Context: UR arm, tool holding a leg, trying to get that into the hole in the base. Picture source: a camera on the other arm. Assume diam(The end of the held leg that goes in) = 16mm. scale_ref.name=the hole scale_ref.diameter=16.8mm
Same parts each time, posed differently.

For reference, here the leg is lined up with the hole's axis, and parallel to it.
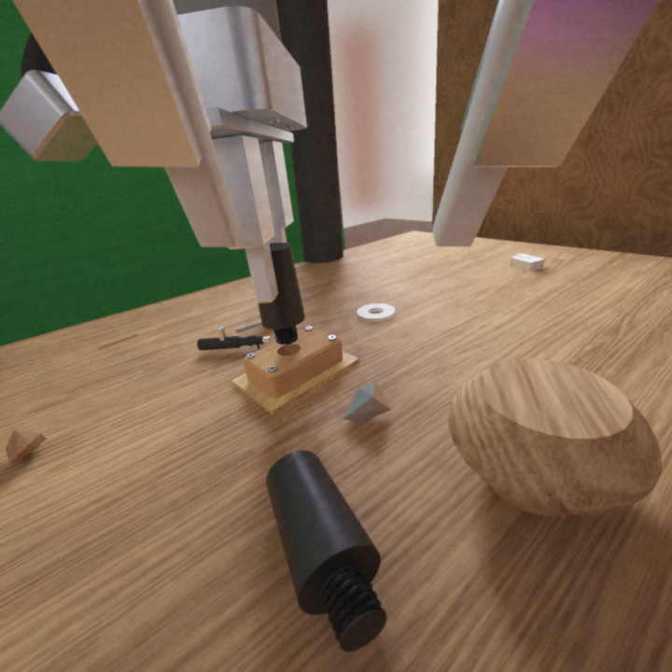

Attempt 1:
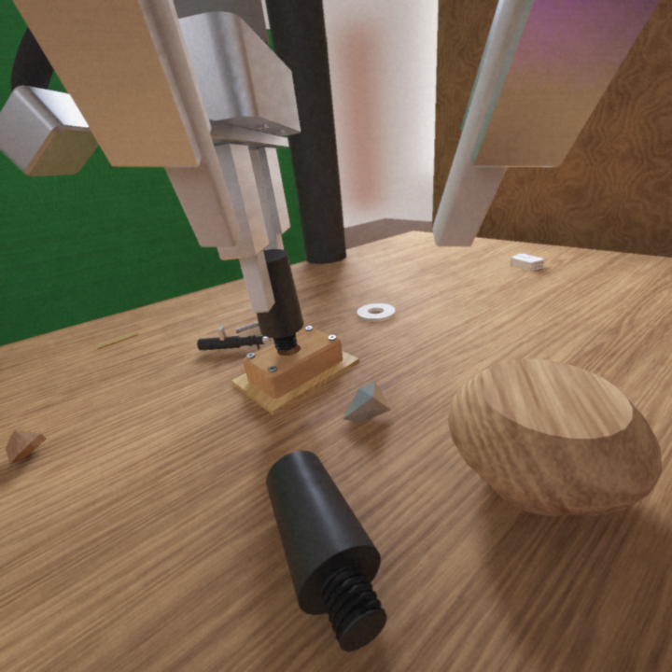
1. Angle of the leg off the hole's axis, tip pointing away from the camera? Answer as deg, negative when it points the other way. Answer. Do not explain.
5
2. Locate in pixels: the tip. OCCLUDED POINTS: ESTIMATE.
(286,345)
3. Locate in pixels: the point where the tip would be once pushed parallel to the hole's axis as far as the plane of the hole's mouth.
(287,351)
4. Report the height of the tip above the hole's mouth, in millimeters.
4.7 mm

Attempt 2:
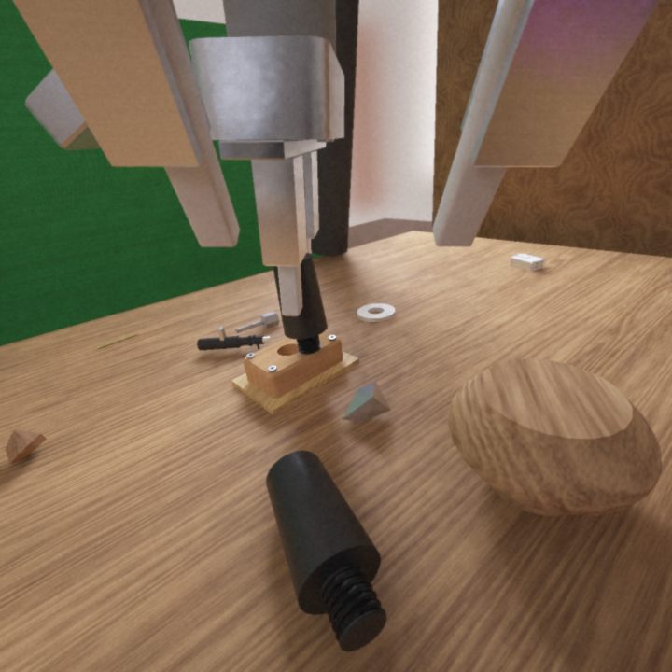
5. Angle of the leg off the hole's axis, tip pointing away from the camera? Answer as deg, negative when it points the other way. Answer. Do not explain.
-1
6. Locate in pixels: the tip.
(309,349)
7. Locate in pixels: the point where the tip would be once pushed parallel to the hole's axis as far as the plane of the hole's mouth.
(309,349)
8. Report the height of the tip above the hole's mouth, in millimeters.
0.4 mm

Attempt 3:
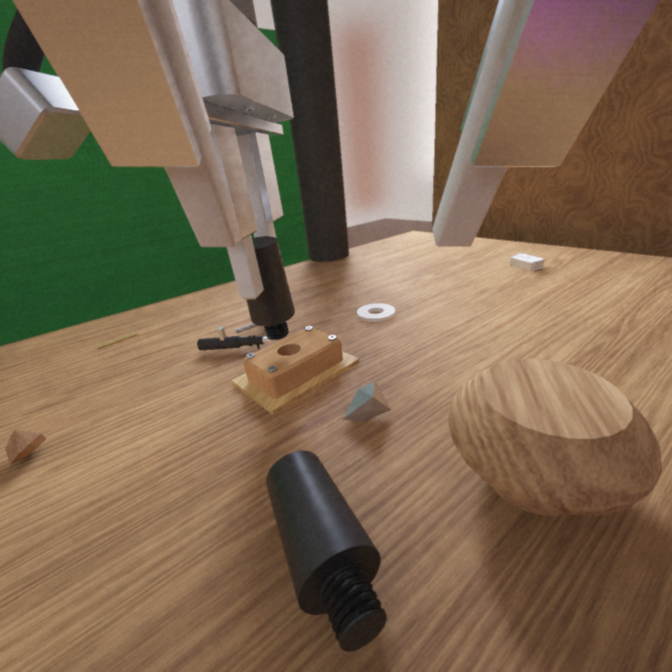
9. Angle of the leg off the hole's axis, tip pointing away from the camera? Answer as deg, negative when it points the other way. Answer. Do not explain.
5
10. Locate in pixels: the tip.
(277,334)
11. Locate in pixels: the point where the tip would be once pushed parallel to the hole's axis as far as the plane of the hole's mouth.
(281,350)
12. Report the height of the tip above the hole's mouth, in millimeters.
12.6 mm
